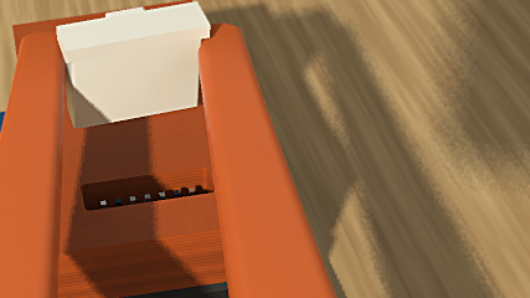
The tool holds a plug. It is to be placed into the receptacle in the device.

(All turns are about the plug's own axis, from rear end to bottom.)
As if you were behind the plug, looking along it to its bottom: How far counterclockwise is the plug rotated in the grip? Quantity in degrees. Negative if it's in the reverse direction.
14.3
